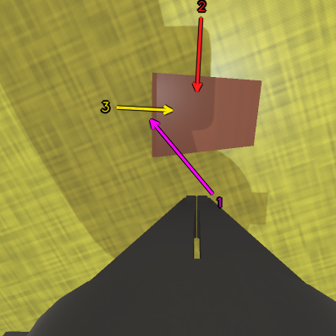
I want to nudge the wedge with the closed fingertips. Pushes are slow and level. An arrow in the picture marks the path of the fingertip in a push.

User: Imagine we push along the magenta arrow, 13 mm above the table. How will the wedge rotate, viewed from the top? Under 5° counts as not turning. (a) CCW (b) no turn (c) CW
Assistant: c
